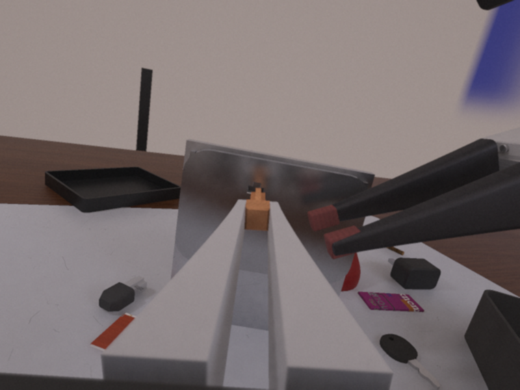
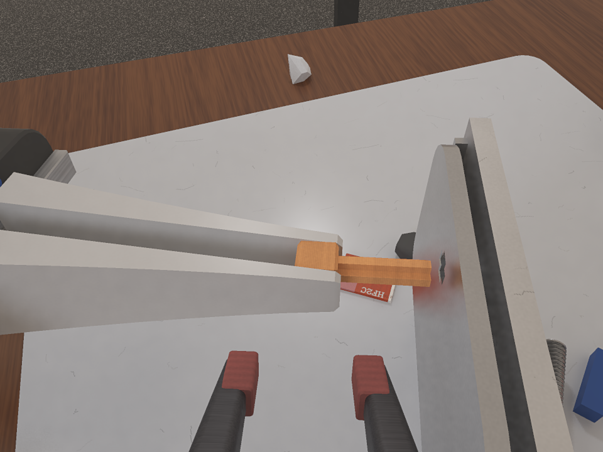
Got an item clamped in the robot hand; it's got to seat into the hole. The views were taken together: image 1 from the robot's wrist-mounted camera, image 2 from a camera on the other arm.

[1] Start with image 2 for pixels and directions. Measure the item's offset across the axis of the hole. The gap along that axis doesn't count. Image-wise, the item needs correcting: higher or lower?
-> Higher
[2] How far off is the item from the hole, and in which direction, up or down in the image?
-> 2.2 mm down
